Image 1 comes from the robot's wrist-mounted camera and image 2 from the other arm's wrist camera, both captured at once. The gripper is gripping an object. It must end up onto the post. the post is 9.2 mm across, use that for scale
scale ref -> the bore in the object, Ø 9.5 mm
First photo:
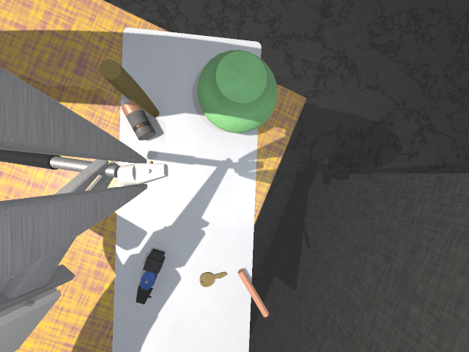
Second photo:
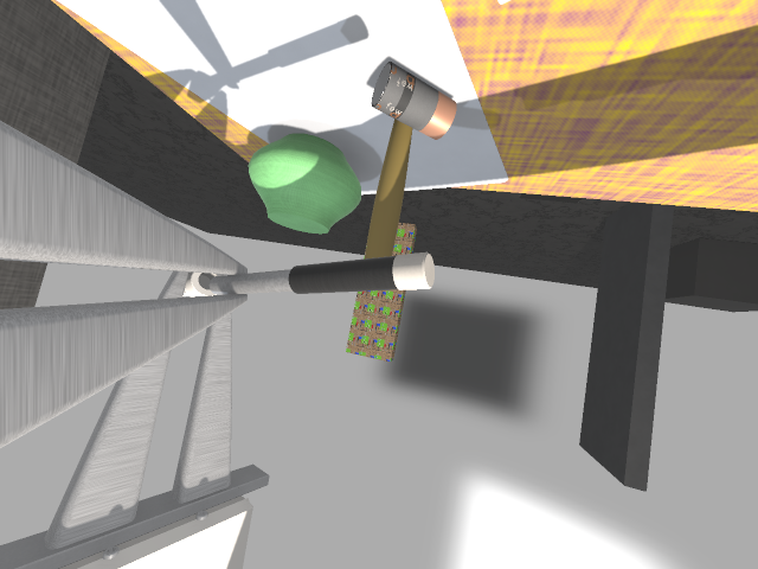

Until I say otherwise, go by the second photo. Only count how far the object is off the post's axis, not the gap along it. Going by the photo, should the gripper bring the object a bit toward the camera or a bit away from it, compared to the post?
A bit away from the camera, 2 mm.
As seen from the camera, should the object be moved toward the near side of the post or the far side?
far
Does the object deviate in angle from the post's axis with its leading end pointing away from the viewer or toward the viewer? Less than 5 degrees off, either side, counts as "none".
toward
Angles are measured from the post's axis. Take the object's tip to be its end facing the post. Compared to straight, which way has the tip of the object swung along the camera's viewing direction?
Toward the camera
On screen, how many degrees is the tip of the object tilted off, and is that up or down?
8°, up
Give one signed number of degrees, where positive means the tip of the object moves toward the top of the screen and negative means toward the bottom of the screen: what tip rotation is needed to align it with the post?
-8
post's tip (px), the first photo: [118, 171]
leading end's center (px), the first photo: [125, 175]
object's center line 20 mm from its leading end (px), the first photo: [149, 172]
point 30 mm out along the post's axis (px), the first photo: [157, 177]
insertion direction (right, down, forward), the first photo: [-0.99, -0.14, 0.07]
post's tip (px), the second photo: [218, 285]
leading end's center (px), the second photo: [209, 280]
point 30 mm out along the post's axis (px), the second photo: [181, 288]
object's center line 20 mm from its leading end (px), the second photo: [195, 287]
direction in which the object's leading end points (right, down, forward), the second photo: [0.74, -0.17, -0.65]
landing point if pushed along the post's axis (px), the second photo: [214, 280]
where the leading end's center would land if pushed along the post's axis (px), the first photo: [120, 175]
